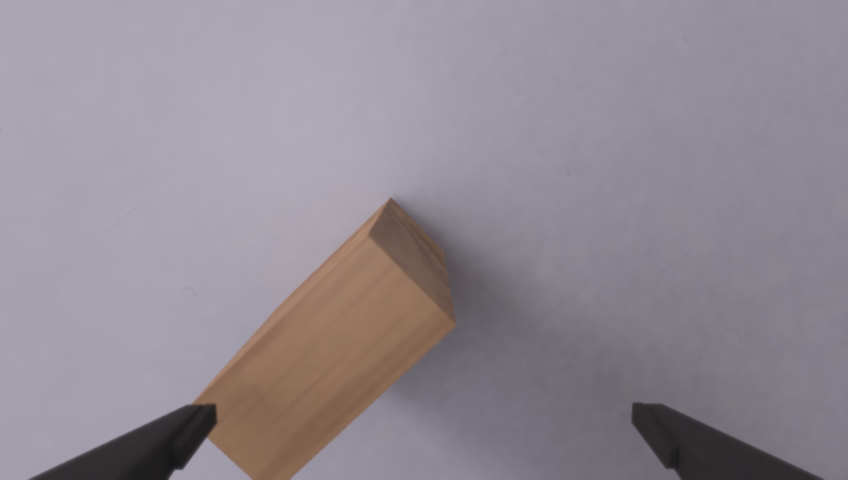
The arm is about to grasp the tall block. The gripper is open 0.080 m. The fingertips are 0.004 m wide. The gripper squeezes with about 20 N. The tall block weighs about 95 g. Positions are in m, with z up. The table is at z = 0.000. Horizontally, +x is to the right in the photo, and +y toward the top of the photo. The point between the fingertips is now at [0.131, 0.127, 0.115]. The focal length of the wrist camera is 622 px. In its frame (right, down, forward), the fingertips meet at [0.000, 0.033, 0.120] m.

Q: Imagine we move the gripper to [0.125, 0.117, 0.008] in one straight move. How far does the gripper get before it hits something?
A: About 0.019 m

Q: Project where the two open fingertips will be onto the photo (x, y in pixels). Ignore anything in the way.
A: [297, 311] and [515, 311]
